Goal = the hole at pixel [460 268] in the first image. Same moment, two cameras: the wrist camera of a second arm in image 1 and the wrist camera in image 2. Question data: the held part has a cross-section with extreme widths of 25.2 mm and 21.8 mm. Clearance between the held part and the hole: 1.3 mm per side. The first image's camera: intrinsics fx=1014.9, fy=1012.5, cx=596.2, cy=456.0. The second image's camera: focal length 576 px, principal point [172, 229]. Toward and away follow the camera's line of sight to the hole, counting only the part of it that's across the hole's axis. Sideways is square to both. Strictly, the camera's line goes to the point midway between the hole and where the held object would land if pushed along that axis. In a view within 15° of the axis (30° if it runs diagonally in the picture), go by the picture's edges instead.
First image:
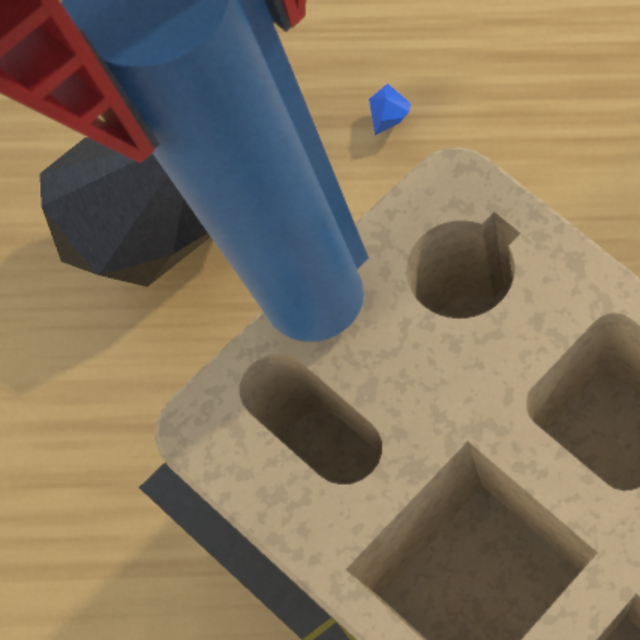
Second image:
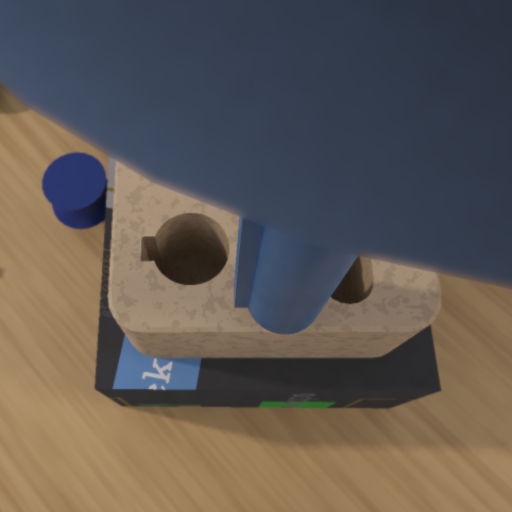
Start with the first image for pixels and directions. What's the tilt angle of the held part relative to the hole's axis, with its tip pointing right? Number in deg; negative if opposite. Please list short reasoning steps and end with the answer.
Tip at [313, 295]
50 mm back along its center line: [242, 169]
If it were straight, that would be at [243, 171]
The difference has a component of 0.2 px left
At about 6.0 px/mm, that's 0.2 / 6.0 = 0.0 mm
Its upper end leans asin(0.0 / 50) = 0° that way
=> 0

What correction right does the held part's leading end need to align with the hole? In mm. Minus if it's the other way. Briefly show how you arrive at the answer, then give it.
Tip at [313, 295], hole at [460, 268]
Gap along the axis ≈ 4.7 mm
Pushed straight in, it lands at [318, 304]
Its miss has a component of 145.5 px left
Scale that way ≈ 4.51 px/mm
Offset = 145.5 / 4.51 = 32.3 mm
=> 32.3

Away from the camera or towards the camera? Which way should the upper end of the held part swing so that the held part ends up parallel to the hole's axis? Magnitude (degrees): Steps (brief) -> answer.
Tip at [313, 295]
50 mm back along its center line: [242, 169]
If it were straight, that would be at [243, 171]
The difference has a component of 2.3 px away from the camera
At about 5.13 px/mm, that's 2.3 / 5.13 = 0.4 mm
Its upper end leans asin(0.4 / 50) = 0° that way
=> 0°

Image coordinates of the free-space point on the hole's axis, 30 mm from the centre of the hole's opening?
[445, 200]

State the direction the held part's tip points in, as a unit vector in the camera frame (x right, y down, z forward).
[-0.03, 0.28, 0.96]

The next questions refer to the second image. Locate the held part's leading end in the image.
[283, 297]

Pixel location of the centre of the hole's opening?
[190, 248]

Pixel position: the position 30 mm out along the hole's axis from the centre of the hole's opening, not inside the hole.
[185, 208]

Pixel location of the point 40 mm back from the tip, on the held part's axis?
[301, 251]

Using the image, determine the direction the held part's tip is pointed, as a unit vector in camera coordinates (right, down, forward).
[0.08, 0.37, 0.92]

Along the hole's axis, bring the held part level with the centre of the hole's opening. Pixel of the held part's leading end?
[281, 301]
